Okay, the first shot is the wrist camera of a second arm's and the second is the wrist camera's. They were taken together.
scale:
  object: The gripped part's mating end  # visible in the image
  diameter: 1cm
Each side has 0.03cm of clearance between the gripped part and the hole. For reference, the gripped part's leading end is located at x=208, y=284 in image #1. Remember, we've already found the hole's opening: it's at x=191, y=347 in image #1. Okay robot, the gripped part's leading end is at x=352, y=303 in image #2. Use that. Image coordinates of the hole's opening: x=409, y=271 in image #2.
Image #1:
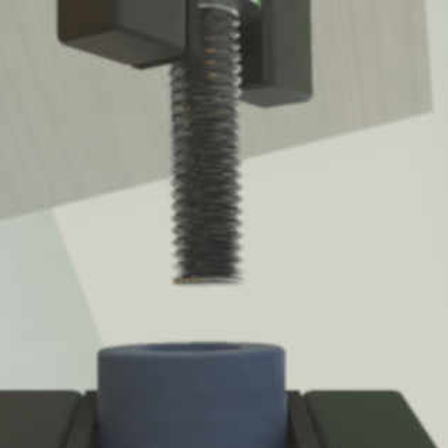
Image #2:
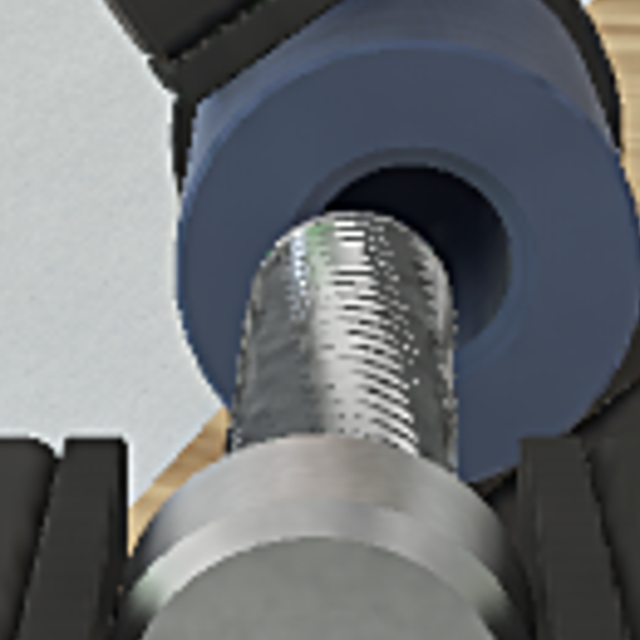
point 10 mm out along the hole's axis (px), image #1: x=189, y=270
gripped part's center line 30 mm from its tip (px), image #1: x=203, y=60
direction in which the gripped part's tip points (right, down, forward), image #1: [0.02, 1.00, -0.06]
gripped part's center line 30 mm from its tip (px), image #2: x=331, y=559
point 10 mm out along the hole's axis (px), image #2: x=415, y=332
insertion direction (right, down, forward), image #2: [-0.01, -0.22, 0.98]
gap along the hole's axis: 8.1 mm
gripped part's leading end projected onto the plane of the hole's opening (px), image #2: x=350, y=255
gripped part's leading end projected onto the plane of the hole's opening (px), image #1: x=209, y=346
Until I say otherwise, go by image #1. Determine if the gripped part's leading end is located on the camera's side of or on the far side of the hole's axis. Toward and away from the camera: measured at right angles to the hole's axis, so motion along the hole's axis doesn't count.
far side
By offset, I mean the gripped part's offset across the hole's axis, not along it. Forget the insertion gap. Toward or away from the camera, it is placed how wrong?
Too far away from the camera
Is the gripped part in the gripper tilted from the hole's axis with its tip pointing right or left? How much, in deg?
right, 0.3 degrees
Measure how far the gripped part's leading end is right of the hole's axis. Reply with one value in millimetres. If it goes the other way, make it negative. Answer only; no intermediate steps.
2.4
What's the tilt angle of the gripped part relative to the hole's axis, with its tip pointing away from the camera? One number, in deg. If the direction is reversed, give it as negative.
-2.7
